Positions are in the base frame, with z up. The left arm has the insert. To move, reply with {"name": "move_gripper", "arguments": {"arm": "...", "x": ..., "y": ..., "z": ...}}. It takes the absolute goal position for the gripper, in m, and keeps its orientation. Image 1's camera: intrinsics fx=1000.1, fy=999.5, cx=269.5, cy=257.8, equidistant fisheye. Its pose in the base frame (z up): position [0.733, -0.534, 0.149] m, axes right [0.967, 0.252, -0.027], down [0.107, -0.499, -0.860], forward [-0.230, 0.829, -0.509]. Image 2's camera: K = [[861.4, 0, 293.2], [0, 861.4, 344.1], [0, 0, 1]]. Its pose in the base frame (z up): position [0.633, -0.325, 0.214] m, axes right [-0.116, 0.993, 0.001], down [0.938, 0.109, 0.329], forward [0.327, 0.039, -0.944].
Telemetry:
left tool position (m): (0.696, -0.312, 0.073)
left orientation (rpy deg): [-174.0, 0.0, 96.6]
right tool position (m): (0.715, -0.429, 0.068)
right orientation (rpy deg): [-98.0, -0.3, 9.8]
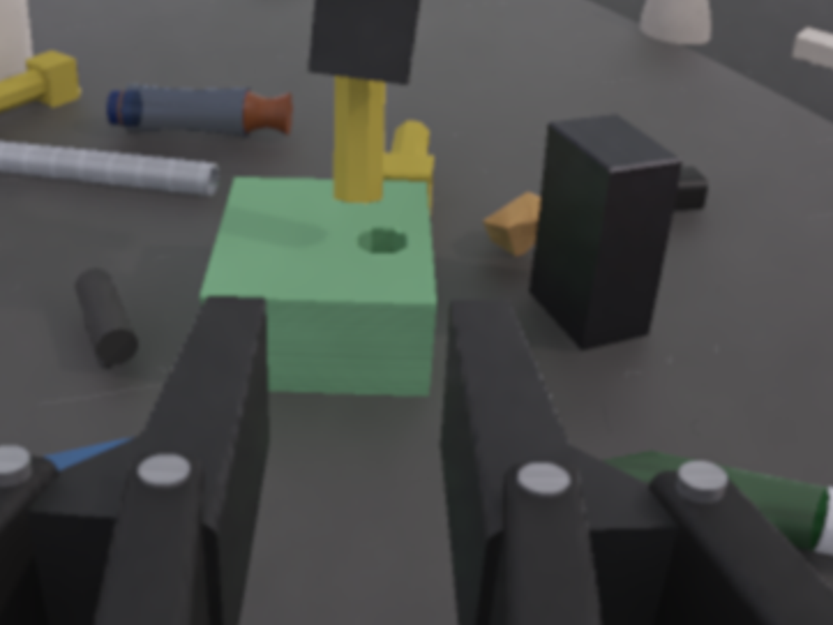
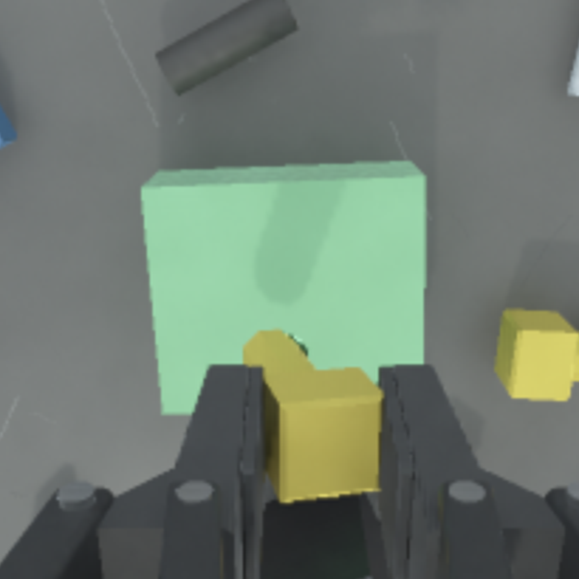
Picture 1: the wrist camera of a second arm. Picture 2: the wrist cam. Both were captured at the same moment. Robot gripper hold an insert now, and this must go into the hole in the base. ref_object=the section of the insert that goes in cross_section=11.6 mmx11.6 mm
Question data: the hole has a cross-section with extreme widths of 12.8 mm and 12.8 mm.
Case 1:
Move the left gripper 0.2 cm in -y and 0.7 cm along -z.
{"name": "move_gripper", "arguments": {"arm": "left", "x": 0.696, "y": -0.314, "z": 0.066}}
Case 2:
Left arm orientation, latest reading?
[-174.0, 0.0, 96.6]
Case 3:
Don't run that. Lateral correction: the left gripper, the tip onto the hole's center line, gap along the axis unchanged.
{"name": "move_gripper", "arguments": {"arm": "left", "x": 0.702, "y": -0.309, "z": 0.073}}
